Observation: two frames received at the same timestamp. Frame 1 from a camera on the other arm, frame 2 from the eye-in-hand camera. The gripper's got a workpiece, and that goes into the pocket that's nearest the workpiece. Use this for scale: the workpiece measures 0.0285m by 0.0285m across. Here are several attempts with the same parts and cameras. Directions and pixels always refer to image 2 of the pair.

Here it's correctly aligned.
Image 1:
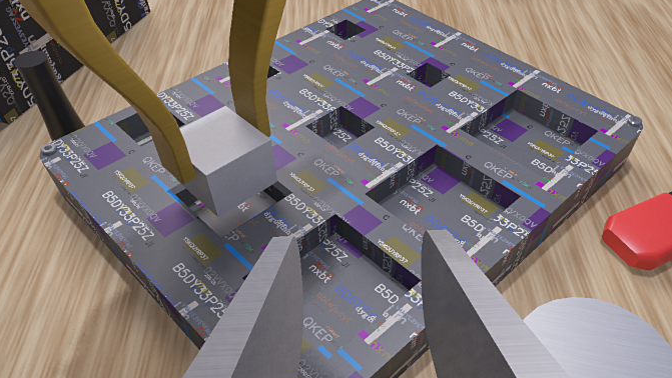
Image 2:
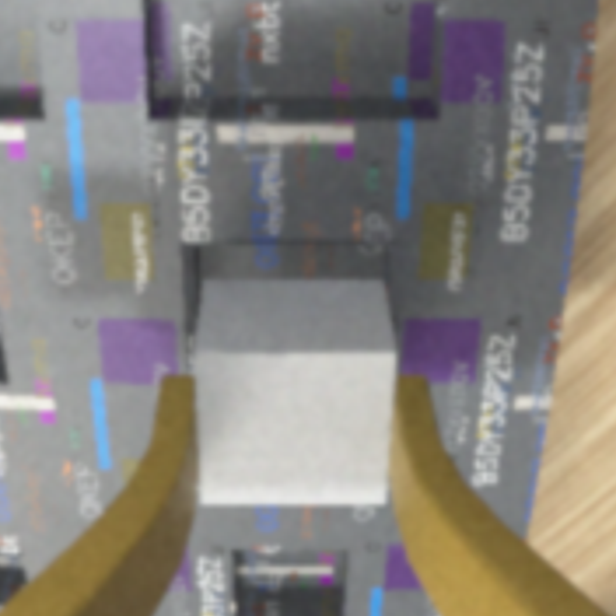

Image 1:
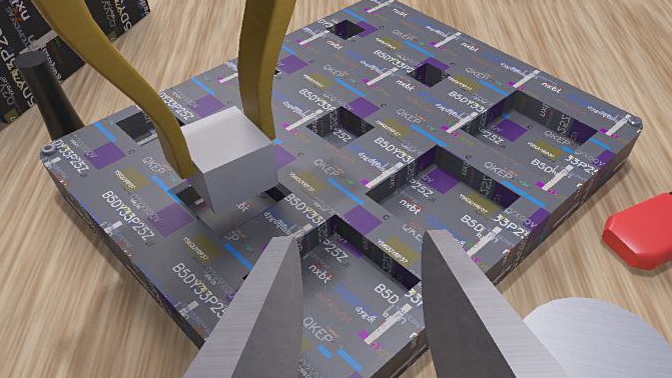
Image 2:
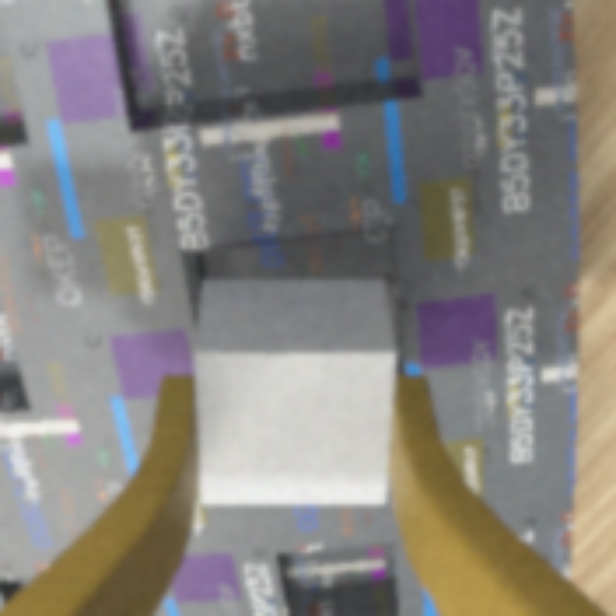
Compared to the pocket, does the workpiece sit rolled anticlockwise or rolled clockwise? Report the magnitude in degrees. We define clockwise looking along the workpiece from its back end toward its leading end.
Clockwise, 7 degrees
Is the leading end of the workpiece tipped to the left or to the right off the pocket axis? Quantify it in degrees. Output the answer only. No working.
0 degrees
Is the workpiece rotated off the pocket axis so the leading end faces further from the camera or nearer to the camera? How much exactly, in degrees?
0 degrees
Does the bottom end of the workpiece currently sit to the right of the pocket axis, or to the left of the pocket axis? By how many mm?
Left, 2 mm
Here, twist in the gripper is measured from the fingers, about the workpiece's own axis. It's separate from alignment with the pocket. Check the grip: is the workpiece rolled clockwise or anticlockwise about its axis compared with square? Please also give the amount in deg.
0 degrees
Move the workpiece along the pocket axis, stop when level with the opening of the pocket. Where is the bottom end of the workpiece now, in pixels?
(292, 341)
